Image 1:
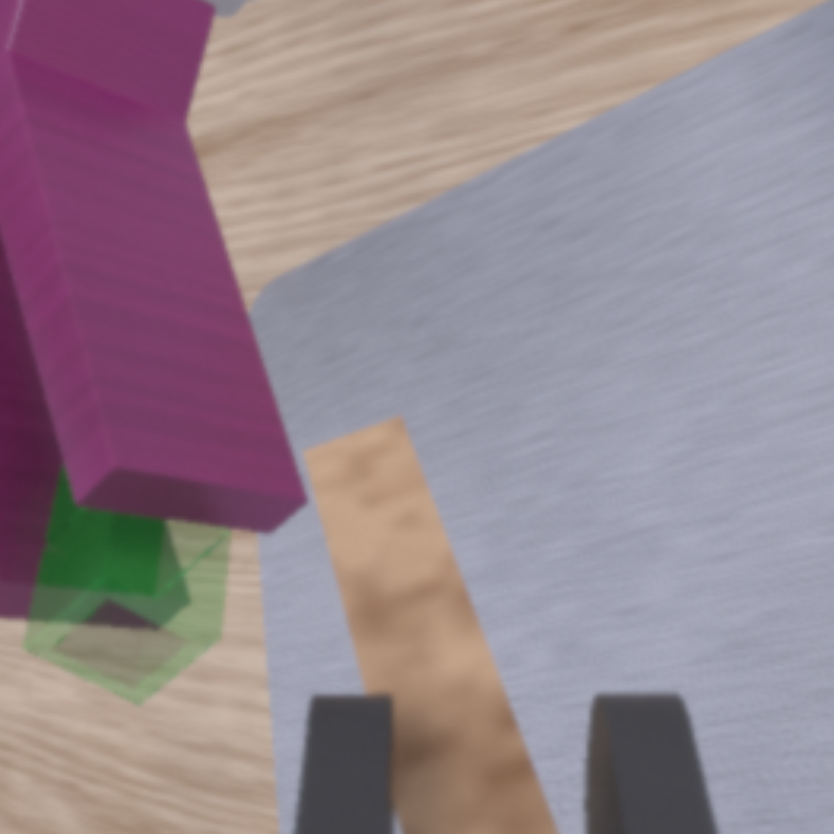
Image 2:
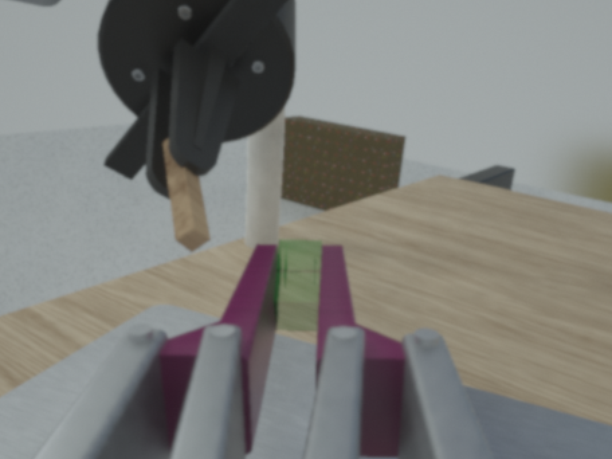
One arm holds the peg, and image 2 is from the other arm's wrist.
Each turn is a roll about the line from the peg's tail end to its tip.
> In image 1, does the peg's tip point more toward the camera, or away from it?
Away
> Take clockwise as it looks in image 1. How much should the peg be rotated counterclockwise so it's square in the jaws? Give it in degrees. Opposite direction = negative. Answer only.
-17
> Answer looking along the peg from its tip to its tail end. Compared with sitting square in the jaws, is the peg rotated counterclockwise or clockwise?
Clockwise
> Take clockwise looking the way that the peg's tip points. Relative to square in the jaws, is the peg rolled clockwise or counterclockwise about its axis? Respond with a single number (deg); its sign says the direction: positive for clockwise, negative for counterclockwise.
-17
